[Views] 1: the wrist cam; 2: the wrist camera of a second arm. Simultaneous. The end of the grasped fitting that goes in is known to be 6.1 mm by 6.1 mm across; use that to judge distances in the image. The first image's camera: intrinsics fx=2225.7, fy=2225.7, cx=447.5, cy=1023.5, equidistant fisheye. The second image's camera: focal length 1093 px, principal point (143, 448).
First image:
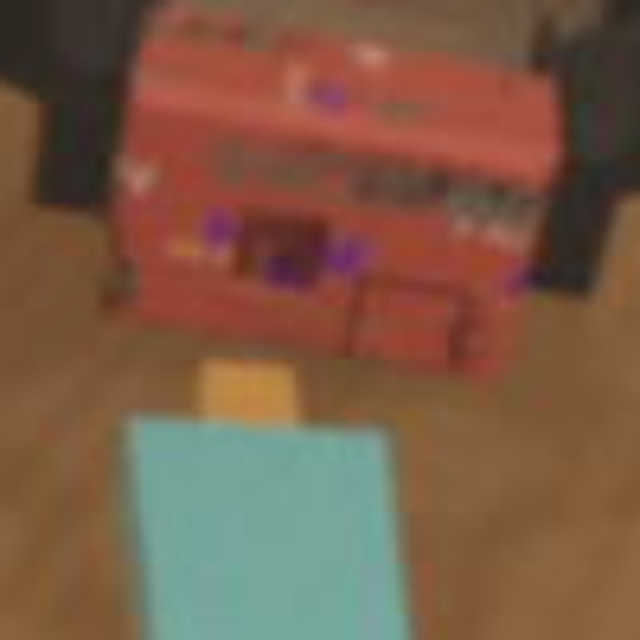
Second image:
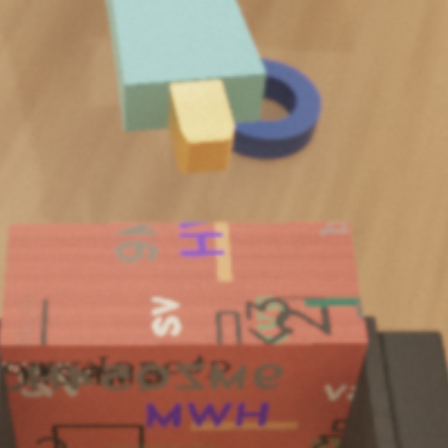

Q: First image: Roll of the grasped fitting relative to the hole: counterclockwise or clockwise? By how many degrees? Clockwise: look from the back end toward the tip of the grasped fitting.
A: 1° counterclockwise
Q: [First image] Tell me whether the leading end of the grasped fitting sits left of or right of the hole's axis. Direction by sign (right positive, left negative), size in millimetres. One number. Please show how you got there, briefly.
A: Tip at (240, 392), hole at (279, 252)
Gap along the axis ≈ 21.1 mm
Pushed straight in, it lands at (261, 251)
Its miss has a component of 17.5 px left
Scale that way ≈ 12.94 px/mm
Offset = 17.5 / 12.94 = 1.4 mm
Answer: -1.4
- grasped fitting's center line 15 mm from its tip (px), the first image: (255, 519)
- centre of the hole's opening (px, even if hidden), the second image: (203, 295)
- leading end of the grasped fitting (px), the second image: (208, 156)
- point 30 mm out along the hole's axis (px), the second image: (193, 104)
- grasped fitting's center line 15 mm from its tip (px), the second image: (185, 73)
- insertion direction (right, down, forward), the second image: [0.01, 0.84, -0.54]
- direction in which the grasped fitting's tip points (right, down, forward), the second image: [0.15, 0.83, -0.54]
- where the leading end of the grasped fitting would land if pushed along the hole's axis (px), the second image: (216, 296)
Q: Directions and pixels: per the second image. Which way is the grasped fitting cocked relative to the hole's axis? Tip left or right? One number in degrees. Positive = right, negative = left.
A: 8
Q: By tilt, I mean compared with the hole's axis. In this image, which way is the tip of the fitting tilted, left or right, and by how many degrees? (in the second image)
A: Right, 8 degrees
